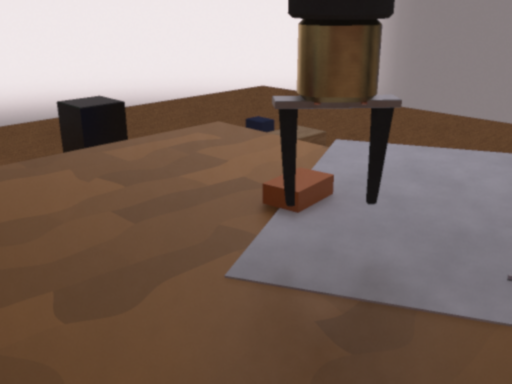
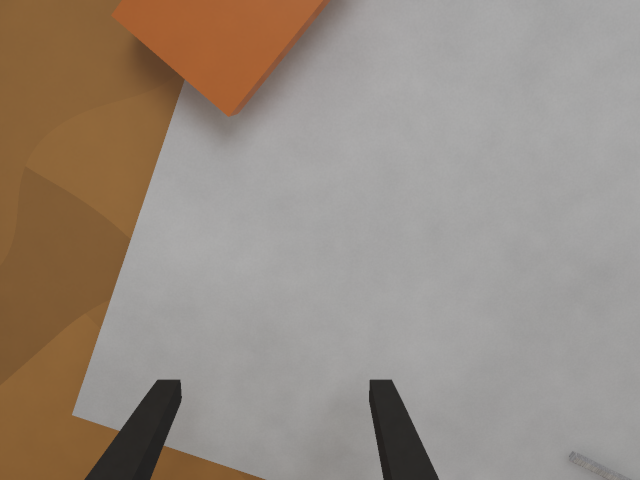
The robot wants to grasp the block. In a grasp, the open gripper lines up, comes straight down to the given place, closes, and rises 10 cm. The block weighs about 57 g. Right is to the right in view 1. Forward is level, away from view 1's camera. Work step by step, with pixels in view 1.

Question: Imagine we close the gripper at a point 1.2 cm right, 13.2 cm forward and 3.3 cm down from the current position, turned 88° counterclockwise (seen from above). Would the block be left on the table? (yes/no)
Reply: Open fingertips: [320, 179] and [329, 198]
Their height above the table: 0.7 cm
Way in: clear.
The fingers overlap it by 1.4 cm from their tips.
They meet a corner or a slope.
That's too steep for friction to hold.
Answer: yes
